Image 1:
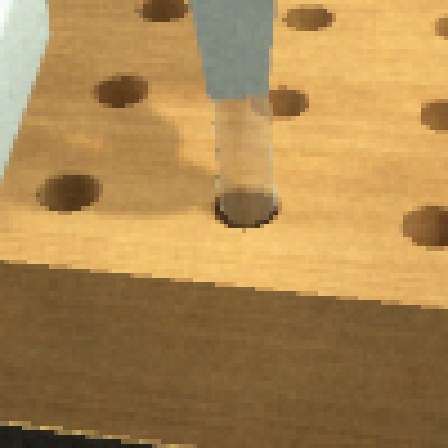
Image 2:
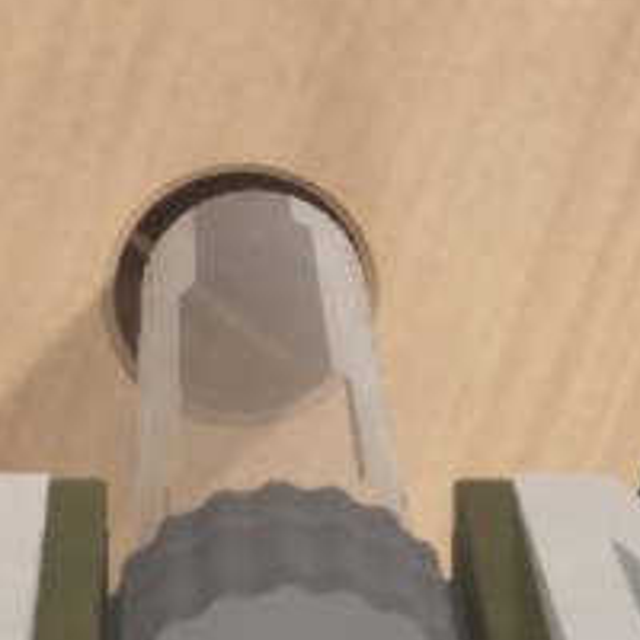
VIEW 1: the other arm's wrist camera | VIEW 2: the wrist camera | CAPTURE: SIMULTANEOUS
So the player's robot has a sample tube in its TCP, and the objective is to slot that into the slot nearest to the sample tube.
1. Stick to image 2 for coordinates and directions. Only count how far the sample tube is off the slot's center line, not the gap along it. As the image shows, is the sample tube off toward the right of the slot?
Yes
